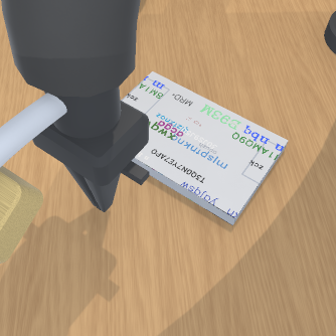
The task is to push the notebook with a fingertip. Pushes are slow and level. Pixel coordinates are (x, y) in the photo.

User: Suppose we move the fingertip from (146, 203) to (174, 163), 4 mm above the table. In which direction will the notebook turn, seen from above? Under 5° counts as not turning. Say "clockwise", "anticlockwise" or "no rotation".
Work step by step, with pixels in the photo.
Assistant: In the photo, it goes mostly up.
The center of mass is at (188, 139).
The push's line passes through the center of mass.
Pushing up, through the center of mass, slides it with almost no turn.
Answer: no rotation
